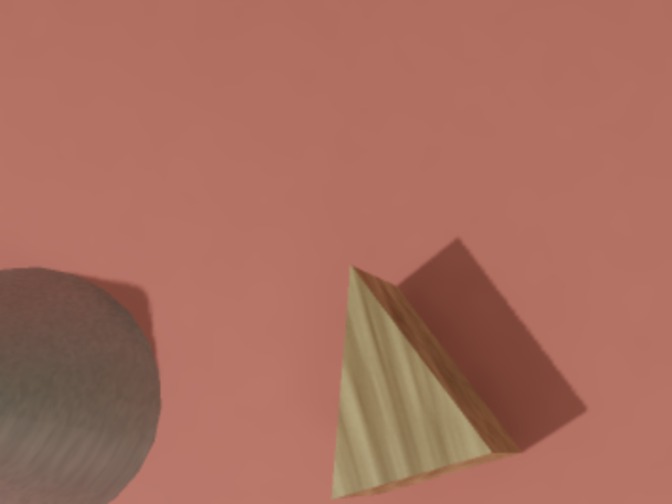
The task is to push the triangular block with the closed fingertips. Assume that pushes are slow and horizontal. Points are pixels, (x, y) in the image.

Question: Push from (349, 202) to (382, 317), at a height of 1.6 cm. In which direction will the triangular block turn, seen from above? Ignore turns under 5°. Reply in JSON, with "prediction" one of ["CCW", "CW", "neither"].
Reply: {"prediction": "neither"}
